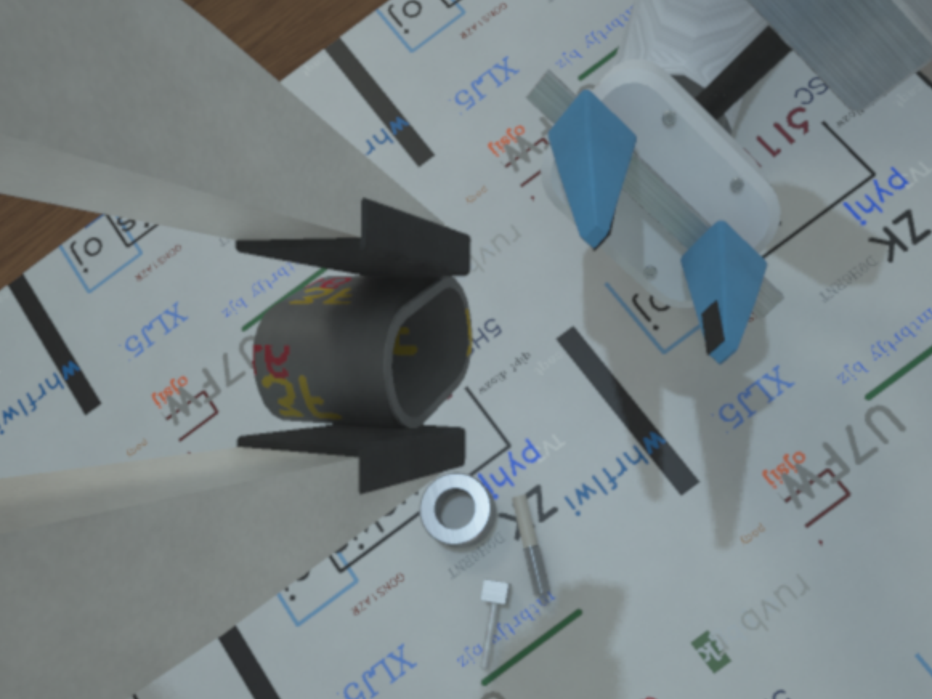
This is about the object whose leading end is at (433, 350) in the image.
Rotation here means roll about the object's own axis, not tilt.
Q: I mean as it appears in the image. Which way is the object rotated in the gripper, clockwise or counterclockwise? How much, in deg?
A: 23° counterclockwise
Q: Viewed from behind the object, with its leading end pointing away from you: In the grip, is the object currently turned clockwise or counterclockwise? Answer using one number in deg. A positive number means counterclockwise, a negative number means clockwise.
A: -23
